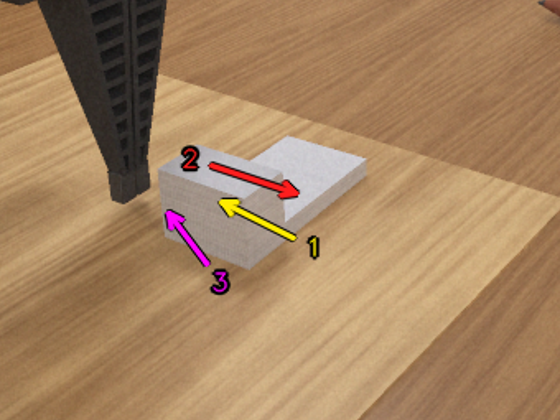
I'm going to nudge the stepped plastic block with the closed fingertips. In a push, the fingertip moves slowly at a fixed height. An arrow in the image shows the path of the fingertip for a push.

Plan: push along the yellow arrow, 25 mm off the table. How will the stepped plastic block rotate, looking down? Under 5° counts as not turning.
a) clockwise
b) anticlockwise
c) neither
a
